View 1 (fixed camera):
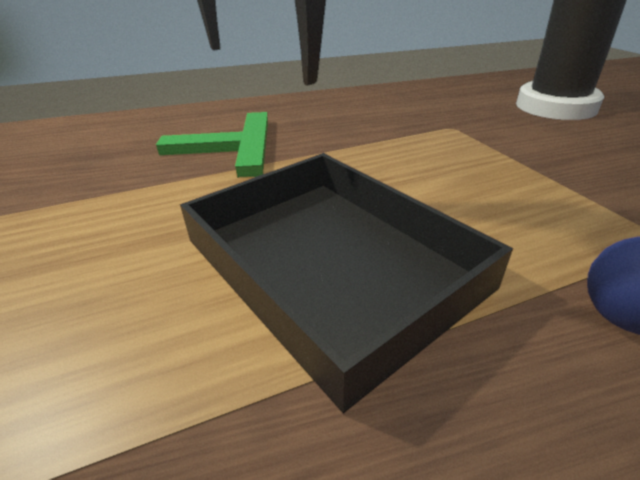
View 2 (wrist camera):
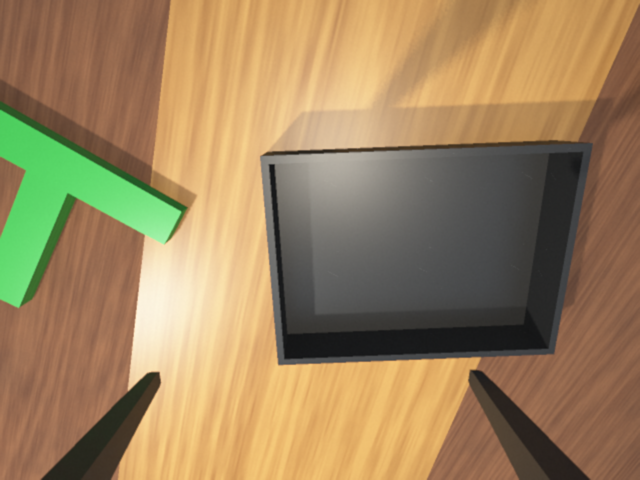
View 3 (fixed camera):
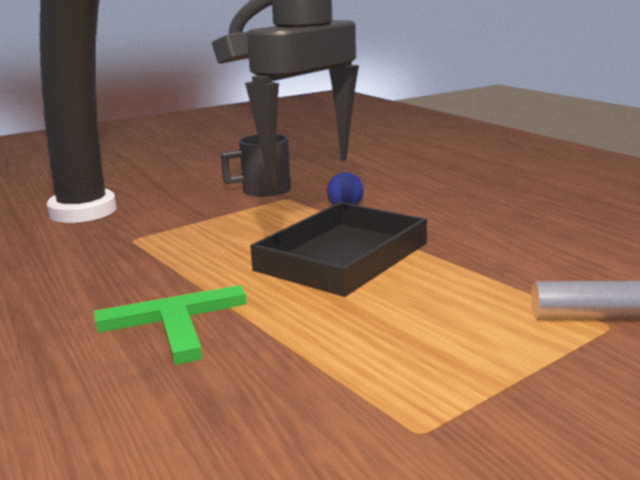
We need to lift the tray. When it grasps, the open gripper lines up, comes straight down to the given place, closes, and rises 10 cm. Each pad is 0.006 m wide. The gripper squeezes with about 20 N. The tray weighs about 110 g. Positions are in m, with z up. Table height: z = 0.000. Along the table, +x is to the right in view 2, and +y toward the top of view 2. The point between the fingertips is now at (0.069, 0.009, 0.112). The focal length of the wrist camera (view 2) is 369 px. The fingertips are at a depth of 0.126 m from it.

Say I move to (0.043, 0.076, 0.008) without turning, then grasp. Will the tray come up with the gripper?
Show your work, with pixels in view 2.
Open fingertips: (171, 148) and (362, 149)
Their height above the table: 0.008 m
Way in: a finger hits the tray at (367, 152).
Answer: No.

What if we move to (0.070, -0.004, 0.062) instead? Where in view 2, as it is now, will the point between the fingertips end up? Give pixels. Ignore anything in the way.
(318, 328)

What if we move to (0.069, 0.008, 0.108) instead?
(315, 367)

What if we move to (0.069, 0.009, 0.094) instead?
(315, 344)
